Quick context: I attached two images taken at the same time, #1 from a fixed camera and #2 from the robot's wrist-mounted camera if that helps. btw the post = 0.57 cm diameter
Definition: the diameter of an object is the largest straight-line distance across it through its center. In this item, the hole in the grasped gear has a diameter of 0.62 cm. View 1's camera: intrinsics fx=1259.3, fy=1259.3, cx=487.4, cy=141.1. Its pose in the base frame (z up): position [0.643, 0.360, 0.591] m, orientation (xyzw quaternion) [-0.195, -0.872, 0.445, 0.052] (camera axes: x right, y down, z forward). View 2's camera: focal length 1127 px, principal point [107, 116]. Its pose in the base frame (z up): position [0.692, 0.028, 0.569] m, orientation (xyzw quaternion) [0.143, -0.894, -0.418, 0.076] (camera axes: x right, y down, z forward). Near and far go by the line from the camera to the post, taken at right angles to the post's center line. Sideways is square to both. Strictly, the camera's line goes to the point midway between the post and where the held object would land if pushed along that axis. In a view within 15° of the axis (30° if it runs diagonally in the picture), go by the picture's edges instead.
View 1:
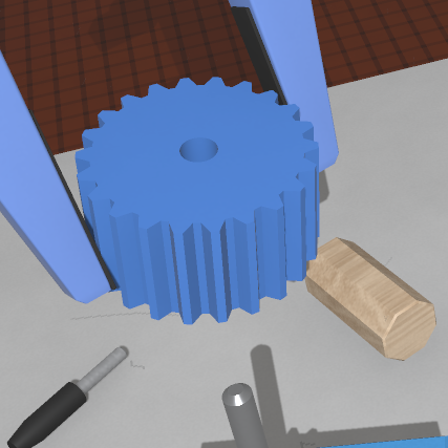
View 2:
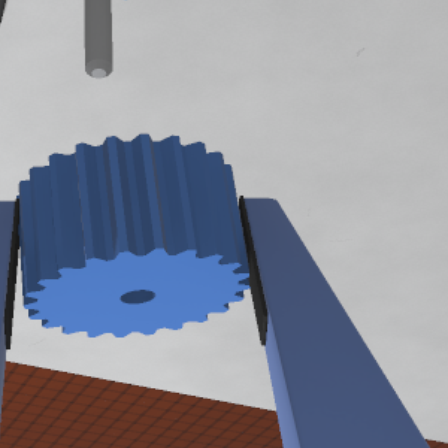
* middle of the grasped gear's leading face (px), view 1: [207, 239]
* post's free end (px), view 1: [235, 389]
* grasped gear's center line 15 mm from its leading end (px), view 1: [201, 176]
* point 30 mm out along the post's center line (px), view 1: [200, 271]
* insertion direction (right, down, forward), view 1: [0.08, 0.80, 0.60]
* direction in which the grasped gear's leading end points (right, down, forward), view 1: [-0.08, 0.76, 0.65]
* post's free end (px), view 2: [99, 73]
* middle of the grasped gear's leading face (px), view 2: [125, 188]
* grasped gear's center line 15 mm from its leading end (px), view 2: [134, 264]
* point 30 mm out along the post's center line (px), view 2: [100, 194]
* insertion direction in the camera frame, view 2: [-0.02, -0.77, 0.64]
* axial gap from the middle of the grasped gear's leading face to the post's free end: 32 mm
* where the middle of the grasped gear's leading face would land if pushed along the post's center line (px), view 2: [121, 58]
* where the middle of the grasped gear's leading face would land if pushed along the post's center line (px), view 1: [243, 365]
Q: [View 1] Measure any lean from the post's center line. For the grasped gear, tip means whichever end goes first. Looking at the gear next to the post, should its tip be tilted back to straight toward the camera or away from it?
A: Its tip should be tilted back toward the camera.
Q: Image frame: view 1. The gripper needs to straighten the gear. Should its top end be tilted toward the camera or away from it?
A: away
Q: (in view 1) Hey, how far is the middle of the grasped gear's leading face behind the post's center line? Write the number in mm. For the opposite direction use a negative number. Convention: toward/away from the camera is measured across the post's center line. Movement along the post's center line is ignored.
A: 6
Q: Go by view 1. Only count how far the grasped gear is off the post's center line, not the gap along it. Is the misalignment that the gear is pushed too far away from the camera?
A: Yes
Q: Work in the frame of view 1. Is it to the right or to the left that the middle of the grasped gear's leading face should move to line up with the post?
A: left
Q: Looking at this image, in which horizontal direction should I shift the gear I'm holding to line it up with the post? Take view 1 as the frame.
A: To the left.
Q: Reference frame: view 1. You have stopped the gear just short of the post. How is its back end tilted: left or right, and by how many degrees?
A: Right, 7°
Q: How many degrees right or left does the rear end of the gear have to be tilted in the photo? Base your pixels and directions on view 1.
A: 7° left.
